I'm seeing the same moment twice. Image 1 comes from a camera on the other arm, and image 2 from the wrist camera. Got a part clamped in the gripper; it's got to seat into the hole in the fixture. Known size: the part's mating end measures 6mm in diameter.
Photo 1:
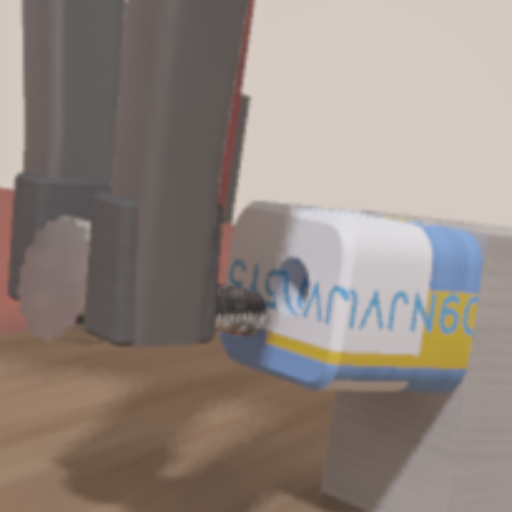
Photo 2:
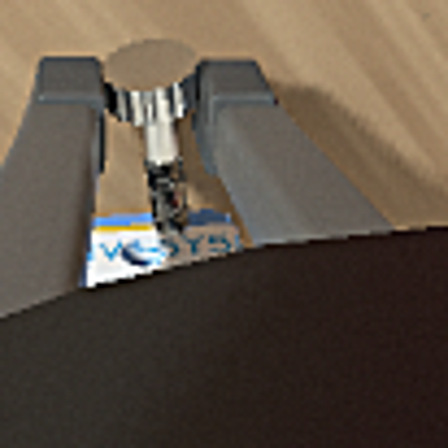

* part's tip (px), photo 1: (251, 313)
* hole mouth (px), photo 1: (291, 286)
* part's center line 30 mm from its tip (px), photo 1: (58, 278)
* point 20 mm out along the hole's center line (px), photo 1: (155, 276)
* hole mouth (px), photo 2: (143, 252)
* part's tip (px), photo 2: (172, 224)
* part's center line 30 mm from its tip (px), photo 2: (149, 66)
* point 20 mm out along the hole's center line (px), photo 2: (139, 142)
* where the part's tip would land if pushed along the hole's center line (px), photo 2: (172, 234)
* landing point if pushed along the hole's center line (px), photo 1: (263, 314)
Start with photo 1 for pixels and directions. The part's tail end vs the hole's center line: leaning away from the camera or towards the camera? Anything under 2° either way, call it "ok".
towards
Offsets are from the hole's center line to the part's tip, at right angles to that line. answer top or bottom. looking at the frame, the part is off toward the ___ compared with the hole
bottom
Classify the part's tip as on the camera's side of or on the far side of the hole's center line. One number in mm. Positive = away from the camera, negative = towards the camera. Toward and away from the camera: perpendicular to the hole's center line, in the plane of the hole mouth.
+6
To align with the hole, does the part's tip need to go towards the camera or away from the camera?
towards
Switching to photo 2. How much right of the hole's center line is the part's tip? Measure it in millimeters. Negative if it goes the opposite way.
+5
